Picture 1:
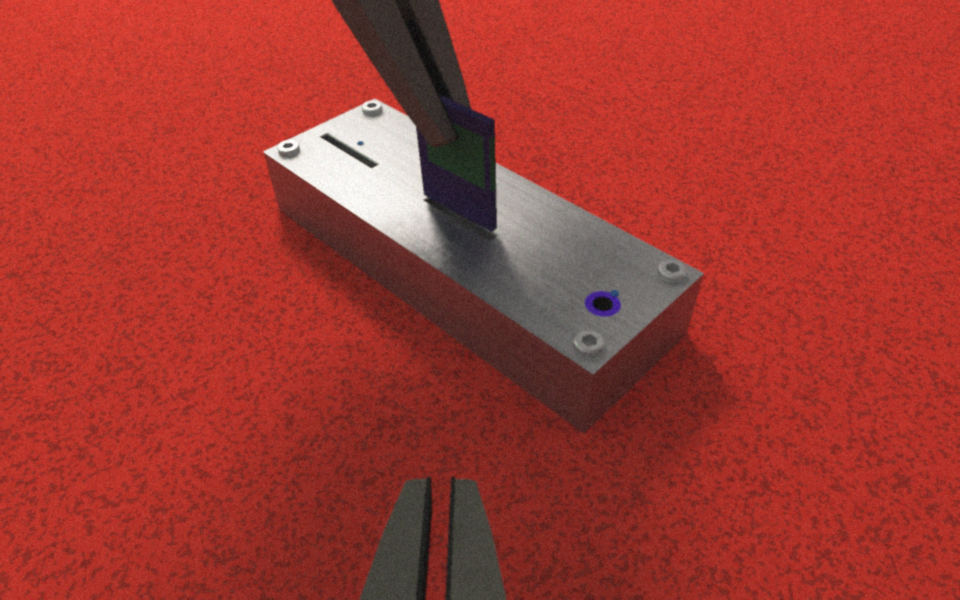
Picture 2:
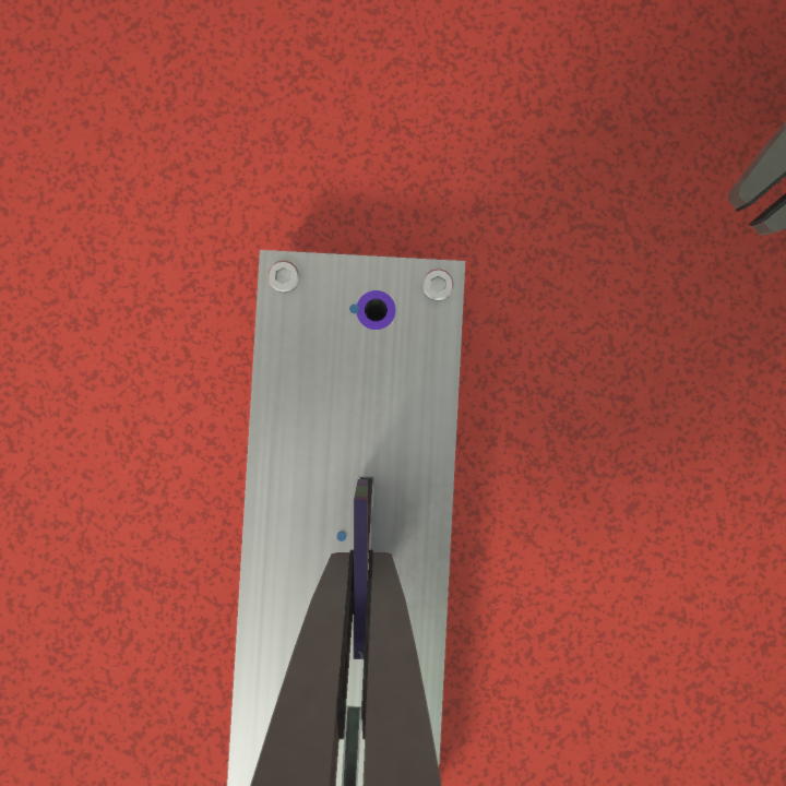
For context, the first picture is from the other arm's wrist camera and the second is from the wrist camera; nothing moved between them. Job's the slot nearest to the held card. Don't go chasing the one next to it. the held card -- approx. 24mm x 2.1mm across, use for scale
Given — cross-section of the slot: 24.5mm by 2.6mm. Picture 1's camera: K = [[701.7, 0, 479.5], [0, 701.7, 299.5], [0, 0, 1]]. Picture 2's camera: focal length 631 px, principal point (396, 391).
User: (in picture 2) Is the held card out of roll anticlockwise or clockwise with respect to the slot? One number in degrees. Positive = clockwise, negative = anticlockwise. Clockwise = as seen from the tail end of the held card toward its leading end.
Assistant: -3
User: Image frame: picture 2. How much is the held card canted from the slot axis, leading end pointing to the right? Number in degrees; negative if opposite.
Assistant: -2
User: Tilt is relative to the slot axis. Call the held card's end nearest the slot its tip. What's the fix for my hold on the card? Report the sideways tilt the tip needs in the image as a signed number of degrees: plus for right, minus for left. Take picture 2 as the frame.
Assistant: 2°
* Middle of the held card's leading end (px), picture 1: (459, 211)
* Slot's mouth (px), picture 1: (459, 216)
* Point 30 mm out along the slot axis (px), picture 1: (454, 114)
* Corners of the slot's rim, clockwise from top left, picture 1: (424, 199), (431, 195), (496, 235), (489, 239)
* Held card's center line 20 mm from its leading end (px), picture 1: (454, 147)
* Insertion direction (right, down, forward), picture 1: [0.02, 0.71, 0.70]
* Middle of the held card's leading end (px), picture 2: (362, 538)
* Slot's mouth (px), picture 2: (363, 537)
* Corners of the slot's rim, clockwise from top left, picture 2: (360, 477), (372, 478), (366, 597), (353, 596)
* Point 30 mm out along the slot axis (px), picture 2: (353, 576)
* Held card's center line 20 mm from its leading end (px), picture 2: (361, 561)
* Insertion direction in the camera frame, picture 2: [0.00, 0.02, 1.00]
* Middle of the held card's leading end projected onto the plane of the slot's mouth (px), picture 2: (363, 536)
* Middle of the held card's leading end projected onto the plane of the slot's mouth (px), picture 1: (459, 217)
